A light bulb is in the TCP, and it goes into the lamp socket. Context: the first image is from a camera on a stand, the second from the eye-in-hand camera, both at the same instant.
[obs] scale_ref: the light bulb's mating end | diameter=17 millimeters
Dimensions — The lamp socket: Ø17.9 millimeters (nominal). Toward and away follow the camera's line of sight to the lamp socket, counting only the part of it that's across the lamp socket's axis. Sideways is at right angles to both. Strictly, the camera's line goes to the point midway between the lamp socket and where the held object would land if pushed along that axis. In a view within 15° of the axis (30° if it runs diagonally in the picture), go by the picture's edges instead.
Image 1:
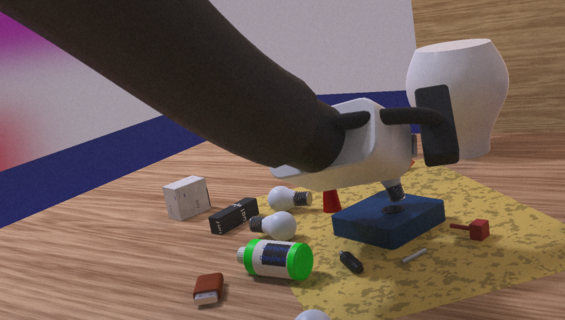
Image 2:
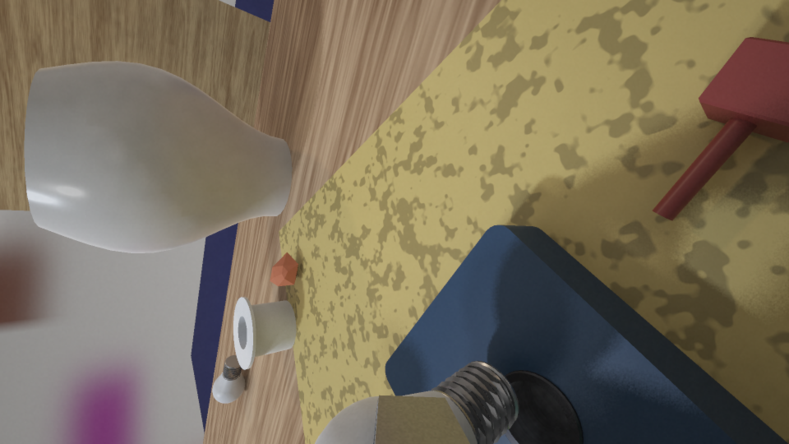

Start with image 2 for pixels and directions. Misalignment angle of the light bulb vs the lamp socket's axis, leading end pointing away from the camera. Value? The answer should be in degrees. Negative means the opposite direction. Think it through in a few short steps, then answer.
Leading end at [490, 391]
10 mm back along its center line: [466, 411]
If it were straight, that would be at [467, 404]
The difference has a component of 5.0 px away from the camera
At about 2.98 px/mm, that's 5.0 / 2.98 = 1.7 mm
Its back end leans asin(1.7 / 10) = 10° that way, so its leading end points toward the camera
=> -10
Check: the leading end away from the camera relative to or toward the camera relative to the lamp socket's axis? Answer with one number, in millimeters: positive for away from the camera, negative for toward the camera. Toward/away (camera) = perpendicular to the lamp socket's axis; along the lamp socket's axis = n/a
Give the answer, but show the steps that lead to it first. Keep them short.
Image 2: leading end at [490, 391], lamp socket at [532, 418]
Image 1: leading end at [397, 199], lamp socket at [392, 208]
Let g be the gap along the axis, d the offset away from image 2's camera, and s the offset downward in image 2
s ≈ -9.8 mm
In image 2 it looks 4.4 mm out along the axis: 0.61 g + 0.79 d + 0.06 s = 4.4
In image 1 it looks 8.6 mm out along the axis: 0.94 g + 0.25 d - 0.24 s = 8.6
Solving: g = 6.3 mm, d = 1.5 mm
=> +1.5
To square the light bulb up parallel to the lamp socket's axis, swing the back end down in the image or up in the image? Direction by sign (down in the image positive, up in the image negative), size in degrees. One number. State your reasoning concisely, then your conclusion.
Leading end at [490, 391]
10 mm back along its center line: [466, 411]
If it were straight, that would be at [467, 404]
The difference has a component of 5.6 px down in the image
At about 4.89 px/mm, that's 5.6 / 4.89 = 1.1 mm
Its back end leans asin(1.1 / 10) = 6° that way, so its leading end points up in the image
=> -6
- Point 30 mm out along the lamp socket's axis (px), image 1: [389, 179]
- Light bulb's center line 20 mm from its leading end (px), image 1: [391, 180]
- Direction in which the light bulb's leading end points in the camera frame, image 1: [0.35, 0.92, 0.18]
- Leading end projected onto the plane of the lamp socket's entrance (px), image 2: [503, 383]
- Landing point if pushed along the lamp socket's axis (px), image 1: [398, 205]
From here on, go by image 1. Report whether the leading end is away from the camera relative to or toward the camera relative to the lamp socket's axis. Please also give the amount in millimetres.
Away, 8.0 mm
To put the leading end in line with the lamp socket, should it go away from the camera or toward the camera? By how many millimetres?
Toward, 8.0 mm
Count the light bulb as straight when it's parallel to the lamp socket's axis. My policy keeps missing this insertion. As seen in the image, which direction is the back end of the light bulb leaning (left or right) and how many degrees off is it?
Left, 11 degrees
